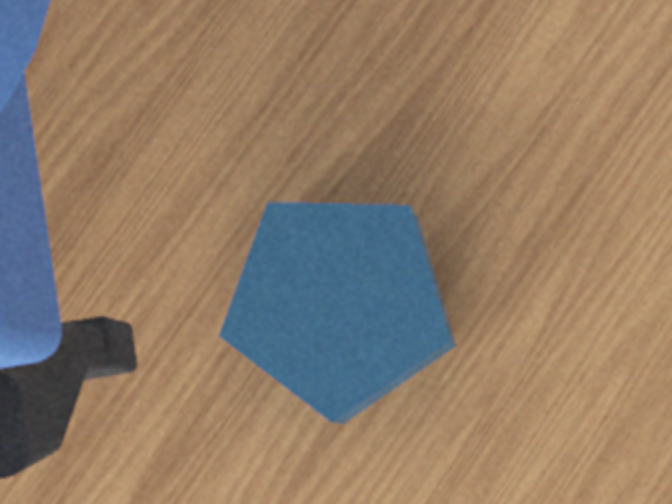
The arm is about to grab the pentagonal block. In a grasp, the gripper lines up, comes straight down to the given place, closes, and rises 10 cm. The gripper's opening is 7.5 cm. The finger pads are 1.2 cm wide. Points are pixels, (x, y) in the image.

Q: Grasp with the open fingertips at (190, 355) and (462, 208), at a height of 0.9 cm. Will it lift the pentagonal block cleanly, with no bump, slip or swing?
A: Yes.
